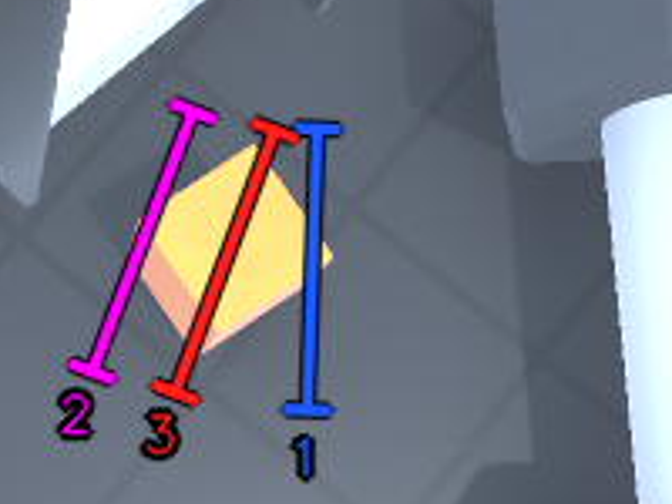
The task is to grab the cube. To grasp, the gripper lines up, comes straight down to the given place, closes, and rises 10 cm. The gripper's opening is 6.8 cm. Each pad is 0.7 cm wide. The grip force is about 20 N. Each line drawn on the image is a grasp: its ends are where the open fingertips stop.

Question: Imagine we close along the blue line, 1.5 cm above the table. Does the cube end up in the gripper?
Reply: No
